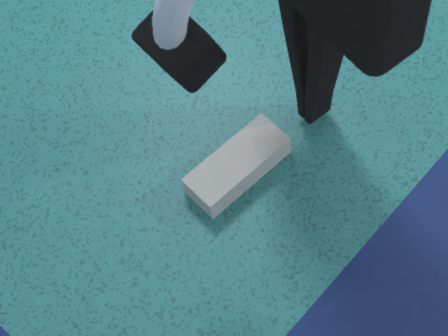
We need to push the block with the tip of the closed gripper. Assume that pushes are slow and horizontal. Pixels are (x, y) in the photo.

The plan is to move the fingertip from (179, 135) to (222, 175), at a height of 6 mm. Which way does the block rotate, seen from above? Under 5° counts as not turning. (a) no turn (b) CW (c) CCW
c
